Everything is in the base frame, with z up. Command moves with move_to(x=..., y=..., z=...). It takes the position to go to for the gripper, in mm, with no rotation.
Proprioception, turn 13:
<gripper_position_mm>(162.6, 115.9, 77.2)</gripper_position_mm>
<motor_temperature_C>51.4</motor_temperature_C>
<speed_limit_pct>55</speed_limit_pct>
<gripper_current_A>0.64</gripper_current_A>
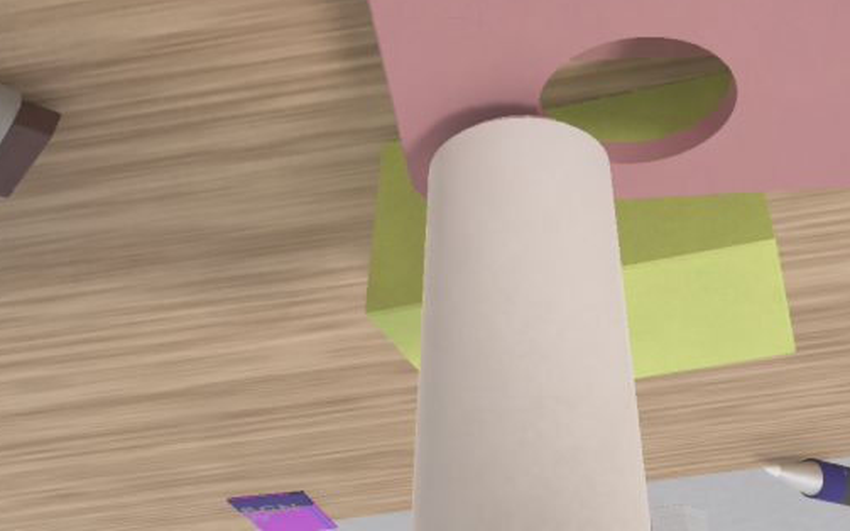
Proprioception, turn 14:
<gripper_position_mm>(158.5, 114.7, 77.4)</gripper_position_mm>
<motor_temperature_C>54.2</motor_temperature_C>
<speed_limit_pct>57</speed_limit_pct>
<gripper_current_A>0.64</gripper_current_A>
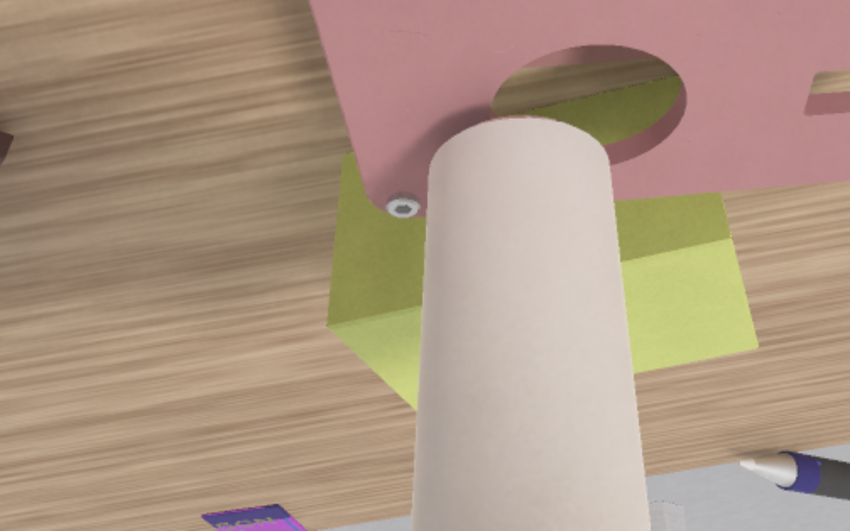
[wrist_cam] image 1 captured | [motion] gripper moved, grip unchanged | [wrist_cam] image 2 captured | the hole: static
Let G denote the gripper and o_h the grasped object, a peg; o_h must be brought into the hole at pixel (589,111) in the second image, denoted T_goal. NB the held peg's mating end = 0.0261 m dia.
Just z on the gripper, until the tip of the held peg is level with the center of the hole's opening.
move_to(x=158.5, y=114.7, z=73.8)
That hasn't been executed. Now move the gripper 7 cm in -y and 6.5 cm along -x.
move_to(x=93.5, y=44.7, z=77.4)
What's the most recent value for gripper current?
0.64 A
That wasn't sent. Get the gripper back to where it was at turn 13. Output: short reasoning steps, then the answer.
Now at (158.5, 114.7, 77.4)
Move by (4.1, 1.2, -0.2)
x: 158.5 + 4.1 = 162.6
y: 114.7 + 1.2 = 115.9
z: 77.4 - 0.2 = 77.2
=> move_to(x=162.6, y=115.9, z=77.2)
